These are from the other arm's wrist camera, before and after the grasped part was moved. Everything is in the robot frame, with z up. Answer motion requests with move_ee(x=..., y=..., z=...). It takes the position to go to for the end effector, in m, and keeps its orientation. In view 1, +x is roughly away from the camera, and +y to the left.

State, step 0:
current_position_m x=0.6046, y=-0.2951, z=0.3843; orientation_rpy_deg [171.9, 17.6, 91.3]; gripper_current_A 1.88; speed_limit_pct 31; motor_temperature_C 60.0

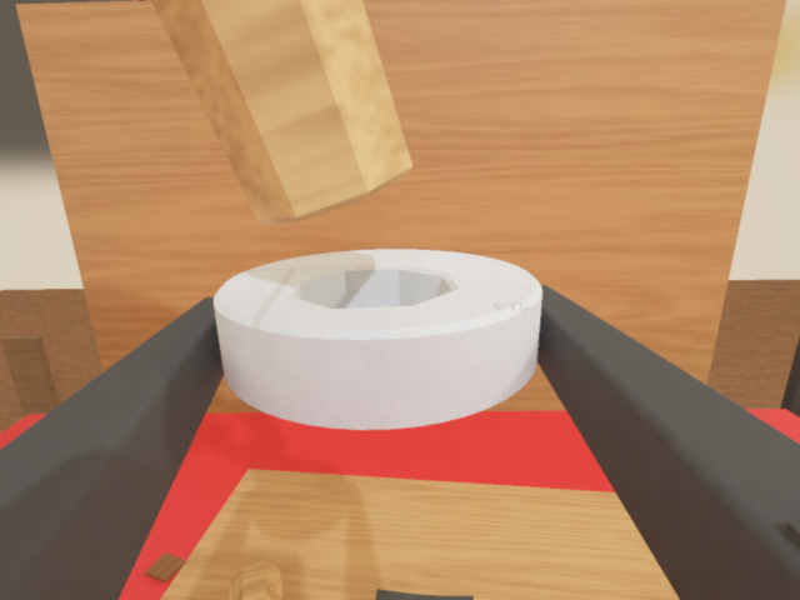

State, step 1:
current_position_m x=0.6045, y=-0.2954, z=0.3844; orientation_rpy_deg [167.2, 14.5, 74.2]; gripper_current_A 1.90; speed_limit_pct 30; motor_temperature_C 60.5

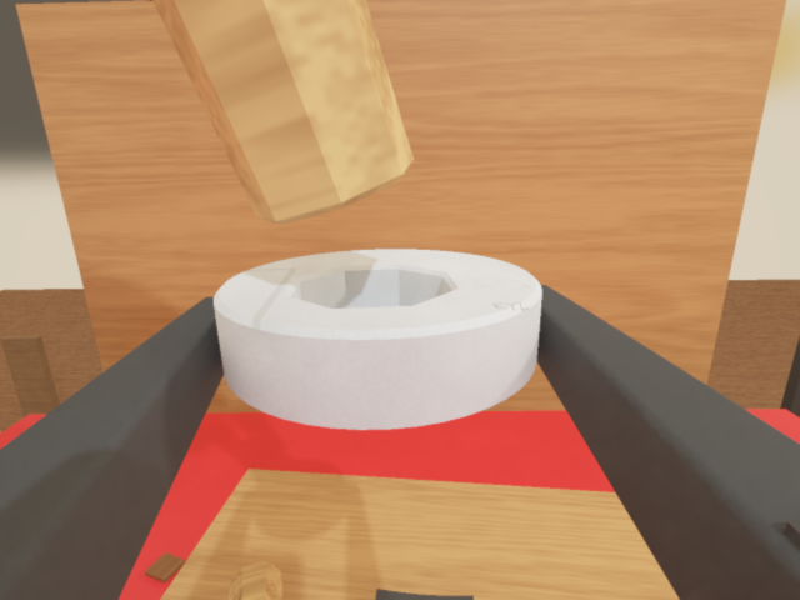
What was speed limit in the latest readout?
30%
